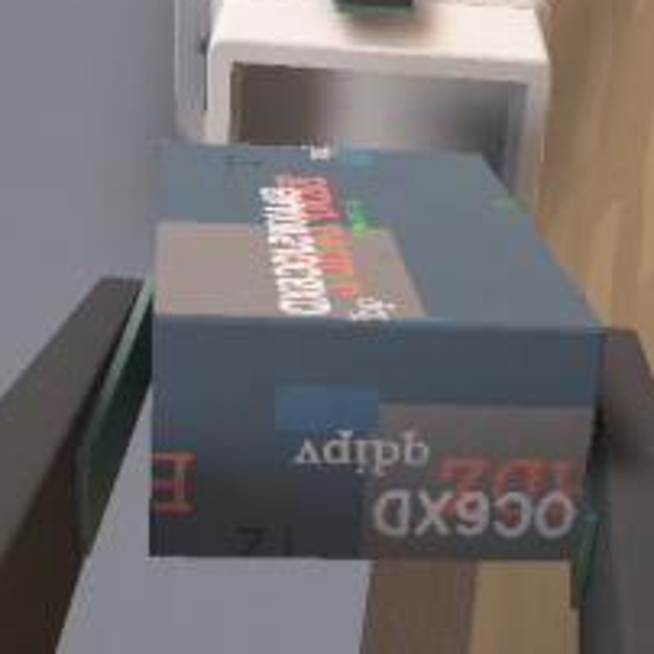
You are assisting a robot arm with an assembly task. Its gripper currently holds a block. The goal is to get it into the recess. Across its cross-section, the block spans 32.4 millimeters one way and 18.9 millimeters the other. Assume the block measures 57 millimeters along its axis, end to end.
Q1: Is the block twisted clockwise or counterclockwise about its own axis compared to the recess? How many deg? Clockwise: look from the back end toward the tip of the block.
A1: 0.0°
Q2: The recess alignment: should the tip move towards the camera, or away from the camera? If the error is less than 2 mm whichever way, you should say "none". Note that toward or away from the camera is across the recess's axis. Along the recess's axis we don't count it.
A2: none
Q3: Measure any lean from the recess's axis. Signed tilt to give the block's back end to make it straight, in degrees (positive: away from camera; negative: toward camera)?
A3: +8.2°
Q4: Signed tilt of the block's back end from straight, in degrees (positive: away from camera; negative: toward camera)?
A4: -8.2°
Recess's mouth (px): (373, 155)
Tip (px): (317, 236)
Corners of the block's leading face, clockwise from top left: (162, 140), (478, 153), (463, 326), (159, 318)
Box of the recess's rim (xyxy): [225, 61, 528, 245]
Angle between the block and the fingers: 16.7°
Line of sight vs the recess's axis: 20.7°
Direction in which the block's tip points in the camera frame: [-0.09, -0.37, 0.93]
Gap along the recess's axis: 21.7 mm
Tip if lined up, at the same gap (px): (371, 230)
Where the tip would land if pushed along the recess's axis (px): (325, 161)
